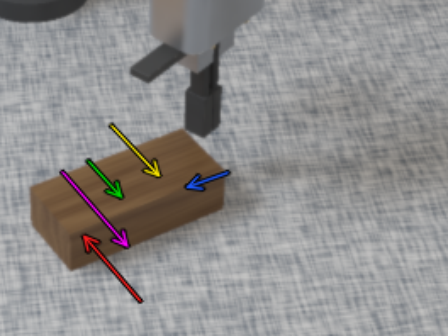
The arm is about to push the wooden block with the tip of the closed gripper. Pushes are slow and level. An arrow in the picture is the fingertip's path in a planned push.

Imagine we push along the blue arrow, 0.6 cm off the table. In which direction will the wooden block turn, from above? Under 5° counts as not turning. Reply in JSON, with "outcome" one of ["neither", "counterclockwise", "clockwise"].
{"outcome": "neither"}
